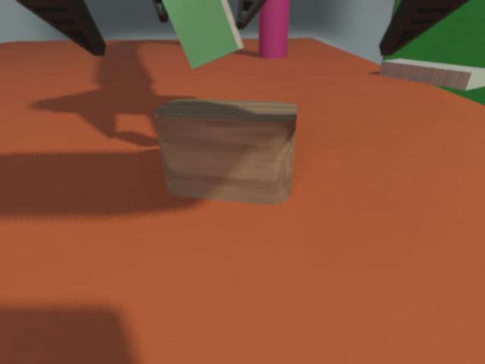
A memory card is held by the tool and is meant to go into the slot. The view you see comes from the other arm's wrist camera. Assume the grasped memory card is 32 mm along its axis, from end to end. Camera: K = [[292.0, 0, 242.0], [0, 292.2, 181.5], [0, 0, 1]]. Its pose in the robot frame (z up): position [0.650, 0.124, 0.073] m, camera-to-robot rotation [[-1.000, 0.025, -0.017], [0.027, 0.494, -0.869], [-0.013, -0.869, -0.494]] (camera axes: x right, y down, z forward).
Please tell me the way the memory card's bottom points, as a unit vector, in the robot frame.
[-0.35, 0.06, -0.93]
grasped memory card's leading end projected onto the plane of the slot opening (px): (220, 102)
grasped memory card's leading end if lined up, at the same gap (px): (207, 60)

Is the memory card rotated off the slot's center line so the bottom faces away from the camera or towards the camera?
towards

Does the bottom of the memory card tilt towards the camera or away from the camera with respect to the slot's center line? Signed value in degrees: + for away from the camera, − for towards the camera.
-5.2

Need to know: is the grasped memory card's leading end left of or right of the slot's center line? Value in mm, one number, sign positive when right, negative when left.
4.5

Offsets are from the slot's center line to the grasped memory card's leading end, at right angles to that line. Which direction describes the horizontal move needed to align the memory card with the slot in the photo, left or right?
Left
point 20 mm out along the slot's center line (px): (207, 57)

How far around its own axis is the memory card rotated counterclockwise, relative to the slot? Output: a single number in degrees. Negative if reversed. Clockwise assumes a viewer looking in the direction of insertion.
7.3

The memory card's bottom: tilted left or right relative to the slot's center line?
right

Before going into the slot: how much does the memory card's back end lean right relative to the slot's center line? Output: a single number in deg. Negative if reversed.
-20.3

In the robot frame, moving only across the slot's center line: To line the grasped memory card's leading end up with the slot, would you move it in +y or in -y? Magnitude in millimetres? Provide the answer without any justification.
5.3 mm +y
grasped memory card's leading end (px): (217, 58)
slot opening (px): (210, 105)

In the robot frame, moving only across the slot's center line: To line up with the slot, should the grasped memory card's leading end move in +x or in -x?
+x
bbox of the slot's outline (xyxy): [182, 103, 238, 107]
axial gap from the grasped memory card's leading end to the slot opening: 18.6 mm

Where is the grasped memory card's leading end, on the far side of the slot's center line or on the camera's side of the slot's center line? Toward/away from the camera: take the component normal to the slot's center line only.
far side

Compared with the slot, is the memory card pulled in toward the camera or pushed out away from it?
Pushed out
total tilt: 20.9°
